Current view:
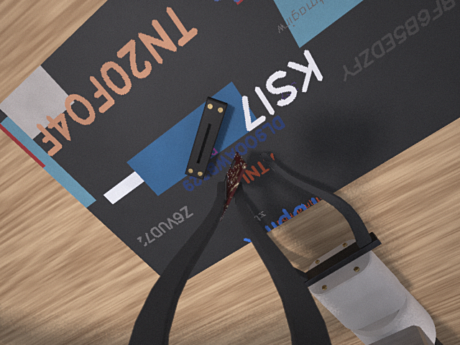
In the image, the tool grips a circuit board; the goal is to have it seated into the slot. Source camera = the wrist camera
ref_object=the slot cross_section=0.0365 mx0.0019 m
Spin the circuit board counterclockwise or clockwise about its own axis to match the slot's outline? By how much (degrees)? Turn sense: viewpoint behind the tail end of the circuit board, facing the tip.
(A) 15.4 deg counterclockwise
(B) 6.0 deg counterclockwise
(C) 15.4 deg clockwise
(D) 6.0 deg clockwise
B
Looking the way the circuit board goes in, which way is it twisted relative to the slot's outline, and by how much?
Clockwise, 6.0°
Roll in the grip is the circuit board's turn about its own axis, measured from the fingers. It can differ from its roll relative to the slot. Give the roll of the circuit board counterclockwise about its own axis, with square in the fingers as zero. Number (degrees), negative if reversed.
-24.4
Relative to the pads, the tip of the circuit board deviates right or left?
Left
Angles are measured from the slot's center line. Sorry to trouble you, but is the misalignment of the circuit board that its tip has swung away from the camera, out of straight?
Yes
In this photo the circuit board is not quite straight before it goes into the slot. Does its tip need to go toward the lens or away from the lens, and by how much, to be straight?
Toward the lens, 9.7°
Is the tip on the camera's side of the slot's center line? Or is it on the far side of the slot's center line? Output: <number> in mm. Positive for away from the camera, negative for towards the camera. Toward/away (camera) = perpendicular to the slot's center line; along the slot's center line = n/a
14.9
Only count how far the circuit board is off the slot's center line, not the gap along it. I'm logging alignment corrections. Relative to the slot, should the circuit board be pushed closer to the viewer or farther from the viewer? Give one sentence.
It should be pushed closer to the viewer.
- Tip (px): x=228, y=172
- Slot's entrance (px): x=203, y=144
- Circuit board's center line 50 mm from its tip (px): x=231, y=189
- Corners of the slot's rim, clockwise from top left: x=208, y=123, x=211, y=124, x=198, y=163, x=196, y=163
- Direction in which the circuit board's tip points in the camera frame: [-0.05, -0.20, 0.98]
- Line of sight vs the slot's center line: 15.4 deg
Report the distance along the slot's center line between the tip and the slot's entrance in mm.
Unclear at this size: probably 17 to 39 mm. A closer look would settle it.
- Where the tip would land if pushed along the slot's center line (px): x=227, y=163
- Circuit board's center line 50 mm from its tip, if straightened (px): x=229, y=201
